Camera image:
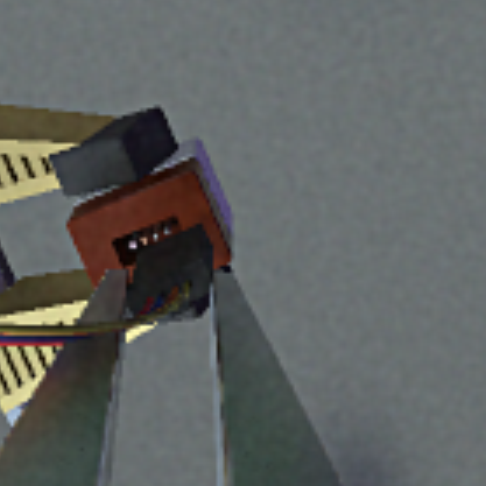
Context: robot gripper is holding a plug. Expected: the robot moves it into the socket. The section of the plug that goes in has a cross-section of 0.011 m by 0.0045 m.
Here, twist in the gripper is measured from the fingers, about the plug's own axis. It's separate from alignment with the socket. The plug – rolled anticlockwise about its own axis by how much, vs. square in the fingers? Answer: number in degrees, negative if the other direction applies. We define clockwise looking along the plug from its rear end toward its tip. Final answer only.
27
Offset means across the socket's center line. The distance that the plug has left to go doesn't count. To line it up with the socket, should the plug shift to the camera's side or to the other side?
the other side
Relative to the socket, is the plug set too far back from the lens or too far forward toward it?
Too far forward toward the lens, 1.5 mm.
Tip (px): (176, 248)
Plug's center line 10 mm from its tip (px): (172, 271)
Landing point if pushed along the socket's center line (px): (177, 238)
